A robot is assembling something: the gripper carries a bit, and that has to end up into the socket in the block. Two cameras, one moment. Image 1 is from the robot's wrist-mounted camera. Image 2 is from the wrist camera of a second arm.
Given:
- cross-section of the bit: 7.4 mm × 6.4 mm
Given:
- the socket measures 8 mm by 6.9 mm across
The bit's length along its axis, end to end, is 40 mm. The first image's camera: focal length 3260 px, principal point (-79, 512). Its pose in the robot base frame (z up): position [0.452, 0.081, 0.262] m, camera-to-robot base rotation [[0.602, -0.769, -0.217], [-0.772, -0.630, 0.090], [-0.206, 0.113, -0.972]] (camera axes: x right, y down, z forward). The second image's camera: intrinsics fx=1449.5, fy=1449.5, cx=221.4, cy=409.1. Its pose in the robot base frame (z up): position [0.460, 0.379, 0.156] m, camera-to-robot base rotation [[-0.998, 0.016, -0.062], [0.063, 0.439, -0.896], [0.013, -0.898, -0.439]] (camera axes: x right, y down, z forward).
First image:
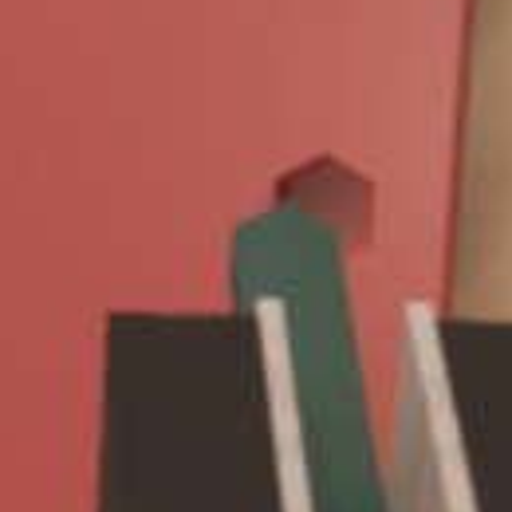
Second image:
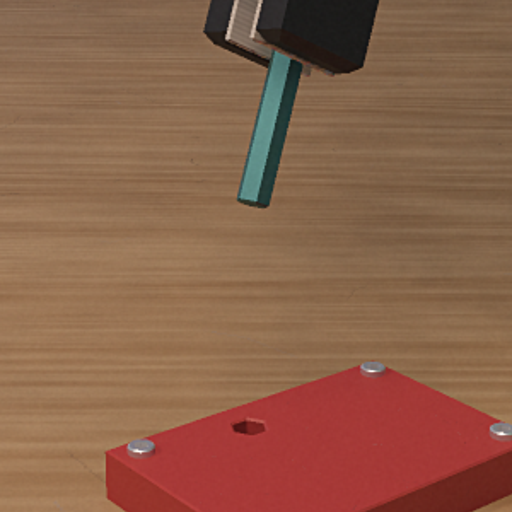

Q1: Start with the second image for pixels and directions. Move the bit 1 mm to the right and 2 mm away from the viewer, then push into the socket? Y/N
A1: No. That move goes the wrong way. Swing the bit's rear end 12° to the left and 25° toward the viewer, pivoting on its tip. Move the bit 1 mm to the right and 2 mm toward the viewer. Then push it straight in.
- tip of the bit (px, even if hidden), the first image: (282, 250)
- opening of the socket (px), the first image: (321, 212)
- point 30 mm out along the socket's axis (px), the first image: (282, 222)
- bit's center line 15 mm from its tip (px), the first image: (300, 375)
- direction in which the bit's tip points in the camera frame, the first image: [0.02, -0.54, 0.84]
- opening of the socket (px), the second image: (249, 426)
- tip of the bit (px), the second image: (252, 204)
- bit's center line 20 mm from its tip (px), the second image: (274, 110)
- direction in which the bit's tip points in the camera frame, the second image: [-0.23, 0.97, 0.01]
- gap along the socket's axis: 50 mm
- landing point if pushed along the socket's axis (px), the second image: (247, 421)
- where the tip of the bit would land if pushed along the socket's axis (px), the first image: (346, 227)
